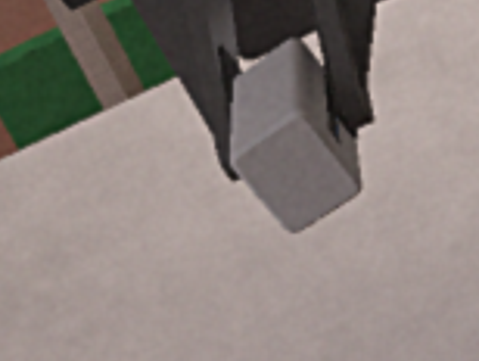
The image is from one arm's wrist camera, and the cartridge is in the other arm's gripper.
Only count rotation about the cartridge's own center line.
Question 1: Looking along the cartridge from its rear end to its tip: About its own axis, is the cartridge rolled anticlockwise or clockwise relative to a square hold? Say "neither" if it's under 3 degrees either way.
clockwise

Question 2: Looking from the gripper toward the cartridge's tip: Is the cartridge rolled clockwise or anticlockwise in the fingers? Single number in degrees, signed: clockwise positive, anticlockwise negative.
10
